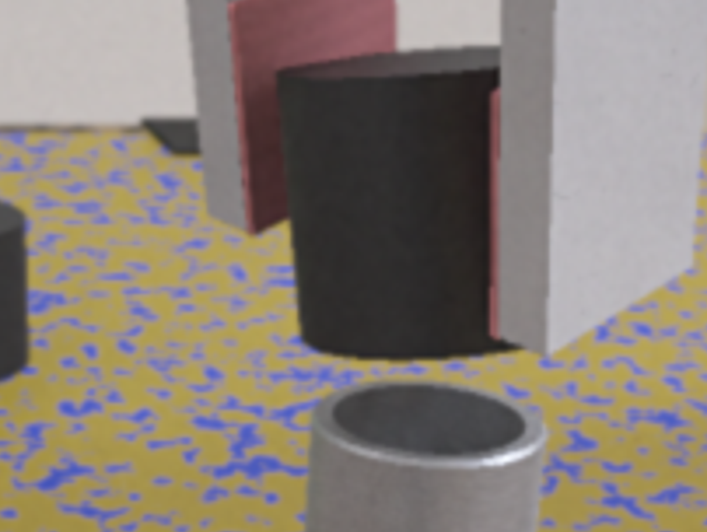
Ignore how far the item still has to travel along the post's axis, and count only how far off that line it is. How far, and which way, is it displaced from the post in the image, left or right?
1 mm right
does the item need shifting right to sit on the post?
no
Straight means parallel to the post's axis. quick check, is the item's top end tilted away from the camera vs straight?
yes
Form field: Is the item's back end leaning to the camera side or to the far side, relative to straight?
The back end leans 5.9° to the far side.
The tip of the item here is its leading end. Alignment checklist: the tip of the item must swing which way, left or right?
left
